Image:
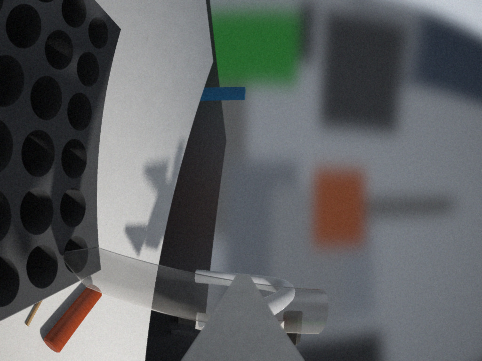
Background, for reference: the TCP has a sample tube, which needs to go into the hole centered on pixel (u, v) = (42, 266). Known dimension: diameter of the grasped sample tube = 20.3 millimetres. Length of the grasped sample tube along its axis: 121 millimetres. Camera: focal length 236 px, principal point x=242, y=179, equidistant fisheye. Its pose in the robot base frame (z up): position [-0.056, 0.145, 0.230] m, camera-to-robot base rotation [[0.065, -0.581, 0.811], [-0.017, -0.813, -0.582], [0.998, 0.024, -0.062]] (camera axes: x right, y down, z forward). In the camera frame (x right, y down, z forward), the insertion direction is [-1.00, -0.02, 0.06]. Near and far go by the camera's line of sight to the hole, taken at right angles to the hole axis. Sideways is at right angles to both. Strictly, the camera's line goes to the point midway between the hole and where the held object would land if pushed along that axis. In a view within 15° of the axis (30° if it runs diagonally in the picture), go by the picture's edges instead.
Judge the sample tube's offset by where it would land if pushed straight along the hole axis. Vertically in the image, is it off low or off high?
High

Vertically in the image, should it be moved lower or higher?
Lower

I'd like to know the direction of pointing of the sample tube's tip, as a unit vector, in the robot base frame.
[0.04, 0.14, -0.99]

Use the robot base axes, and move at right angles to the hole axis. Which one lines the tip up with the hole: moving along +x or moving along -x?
-x

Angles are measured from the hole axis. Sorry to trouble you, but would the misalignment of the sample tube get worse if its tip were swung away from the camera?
No

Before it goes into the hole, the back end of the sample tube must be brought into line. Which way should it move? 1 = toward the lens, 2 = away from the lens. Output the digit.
1

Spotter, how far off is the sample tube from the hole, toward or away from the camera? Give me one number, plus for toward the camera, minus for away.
-12.0 mm

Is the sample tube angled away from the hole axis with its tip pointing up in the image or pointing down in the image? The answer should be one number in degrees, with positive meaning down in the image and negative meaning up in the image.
-6

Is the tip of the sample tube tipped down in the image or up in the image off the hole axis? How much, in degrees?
6 degrees up

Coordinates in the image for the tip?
x=65, y=256

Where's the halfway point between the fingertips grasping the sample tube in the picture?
x=242, y=300

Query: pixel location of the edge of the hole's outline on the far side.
x=57, y=271

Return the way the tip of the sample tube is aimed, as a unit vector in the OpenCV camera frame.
[-0.99, -0.16, 0.02]

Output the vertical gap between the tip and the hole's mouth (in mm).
2.6

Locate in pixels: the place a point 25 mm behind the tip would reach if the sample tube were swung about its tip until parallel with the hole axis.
x=103, y=265

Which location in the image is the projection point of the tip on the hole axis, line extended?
x=46, y=268

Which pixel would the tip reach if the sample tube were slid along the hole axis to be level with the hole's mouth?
x=62, y=255
